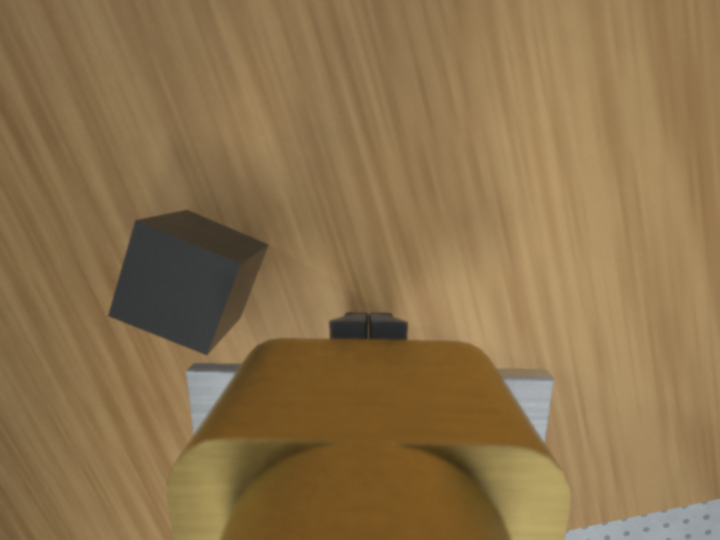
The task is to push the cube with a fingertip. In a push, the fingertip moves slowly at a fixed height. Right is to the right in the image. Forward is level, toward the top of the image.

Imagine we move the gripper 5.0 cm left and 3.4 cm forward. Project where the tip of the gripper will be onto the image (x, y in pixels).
[240, 254]

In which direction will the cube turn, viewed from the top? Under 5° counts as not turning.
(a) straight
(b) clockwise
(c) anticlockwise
c
